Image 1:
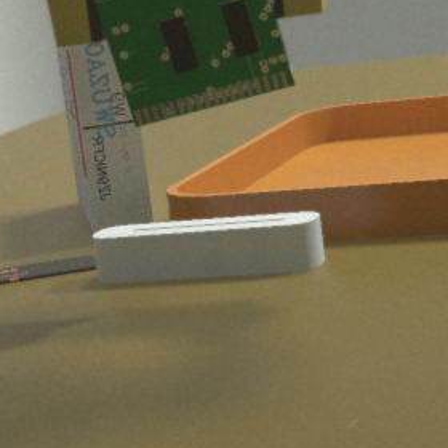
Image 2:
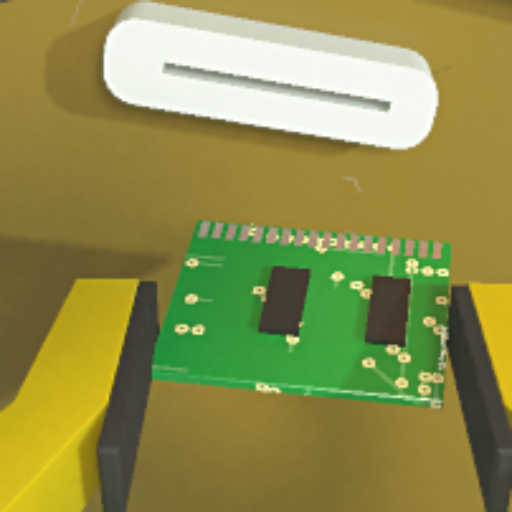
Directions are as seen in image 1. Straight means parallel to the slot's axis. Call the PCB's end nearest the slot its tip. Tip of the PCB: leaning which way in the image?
Right
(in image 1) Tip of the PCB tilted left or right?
Right
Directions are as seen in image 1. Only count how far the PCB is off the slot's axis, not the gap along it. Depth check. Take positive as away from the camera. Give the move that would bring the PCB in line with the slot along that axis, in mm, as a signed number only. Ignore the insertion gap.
+13
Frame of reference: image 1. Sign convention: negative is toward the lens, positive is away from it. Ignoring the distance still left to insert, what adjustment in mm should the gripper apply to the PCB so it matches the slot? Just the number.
13
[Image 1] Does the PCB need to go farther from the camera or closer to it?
Farther from the camera, by 13 mm.
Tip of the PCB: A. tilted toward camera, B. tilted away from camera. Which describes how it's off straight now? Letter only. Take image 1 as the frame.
B
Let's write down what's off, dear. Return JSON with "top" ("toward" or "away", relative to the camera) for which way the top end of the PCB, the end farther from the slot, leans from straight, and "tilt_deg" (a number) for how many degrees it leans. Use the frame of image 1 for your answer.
{"top": "toward", "tilt_deg": 11}
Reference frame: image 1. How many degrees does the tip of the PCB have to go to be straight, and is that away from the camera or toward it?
11°, toward the camera
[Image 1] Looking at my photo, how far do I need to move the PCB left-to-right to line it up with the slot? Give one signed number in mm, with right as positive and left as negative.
-5 mm
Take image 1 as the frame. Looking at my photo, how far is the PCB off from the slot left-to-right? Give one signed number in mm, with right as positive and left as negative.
+5 mm
